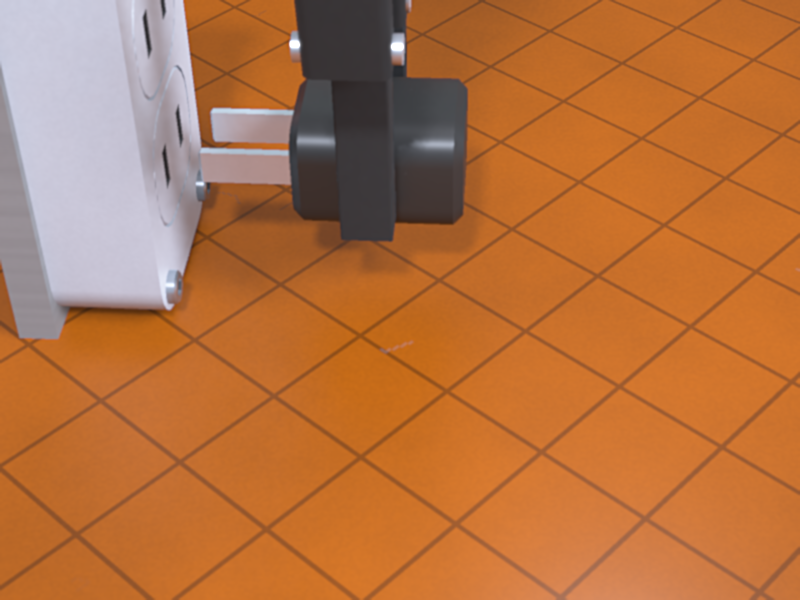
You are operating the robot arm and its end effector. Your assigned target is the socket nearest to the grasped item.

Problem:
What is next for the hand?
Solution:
It's lined up and straight, so guide it straight in.
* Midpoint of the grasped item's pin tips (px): x=206, y=144
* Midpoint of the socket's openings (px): x=173, y=145
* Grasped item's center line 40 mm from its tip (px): x=426, y=150
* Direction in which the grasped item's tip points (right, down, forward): [-1.00, -0.03, 0.07]
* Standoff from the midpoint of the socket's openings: 6 mm
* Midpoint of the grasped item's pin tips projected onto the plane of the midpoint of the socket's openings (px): x=173, y=143
